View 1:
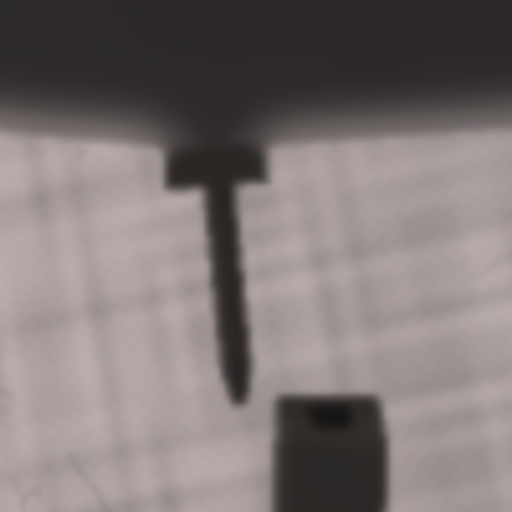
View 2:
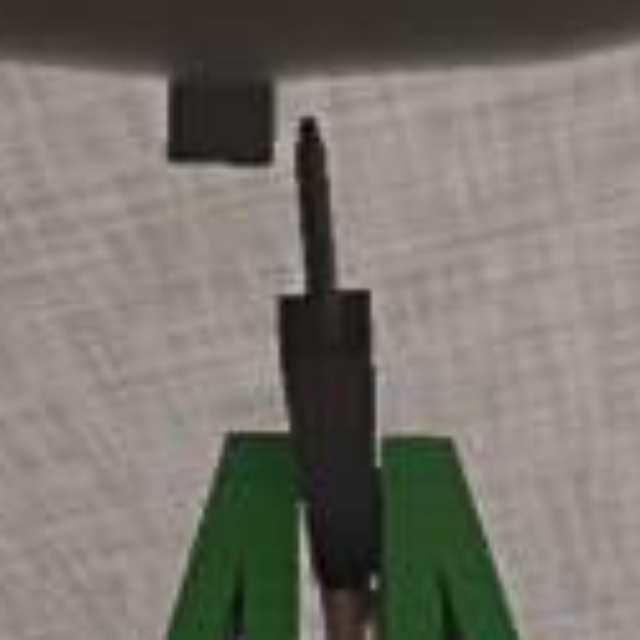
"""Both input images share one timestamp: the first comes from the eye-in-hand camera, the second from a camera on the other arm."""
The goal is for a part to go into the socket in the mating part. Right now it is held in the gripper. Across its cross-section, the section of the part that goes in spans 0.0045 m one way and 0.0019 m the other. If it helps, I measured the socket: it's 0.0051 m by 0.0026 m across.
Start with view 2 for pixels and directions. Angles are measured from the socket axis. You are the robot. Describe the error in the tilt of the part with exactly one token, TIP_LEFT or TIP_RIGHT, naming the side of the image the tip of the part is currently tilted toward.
TIP_LEFT

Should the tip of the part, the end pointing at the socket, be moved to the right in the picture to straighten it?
Yes

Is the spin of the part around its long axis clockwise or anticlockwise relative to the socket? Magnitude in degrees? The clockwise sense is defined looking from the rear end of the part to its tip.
Unclear from this view: somewhere between 6 degrees clockwise and 26 degrees anticlockwise. A closer look or another angle would help.

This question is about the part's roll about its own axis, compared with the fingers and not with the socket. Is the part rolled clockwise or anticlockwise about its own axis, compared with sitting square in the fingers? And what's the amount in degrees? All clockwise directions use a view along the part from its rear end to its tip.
Can't tell exactly from this view: somewhere between 15 degrees clockwise and 17 degrees anticlockwise. A closer look or another angle would help.

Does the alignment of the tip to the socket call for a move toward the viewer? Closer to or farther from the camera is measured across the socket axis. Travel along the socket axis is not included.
yes
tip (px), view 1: (239, 399)
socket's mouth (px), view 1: (330, 416)
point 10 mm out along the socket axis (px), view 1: (335, 247)
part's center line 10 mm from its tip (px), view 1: (223, 234)
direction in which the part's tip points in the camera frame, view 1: [0.11, 0.96, 0.27]
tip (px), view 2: (307, 125)
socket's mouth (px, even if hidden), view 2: (220, 135)
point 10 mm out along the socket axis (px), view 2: (217, 282)
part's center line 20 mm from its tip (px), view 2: (332, 408)
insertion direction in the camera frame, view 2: [-0.01, -0.88, -0.47]
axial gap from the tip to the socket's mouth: 0.2 mm
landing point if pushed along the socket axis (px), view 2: (308, 122)
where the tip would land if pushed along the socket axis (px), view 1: (239, 403)

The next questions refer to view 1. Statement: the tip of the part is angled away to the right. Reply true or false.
true

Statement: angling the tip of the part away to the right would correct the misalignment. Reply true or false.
false
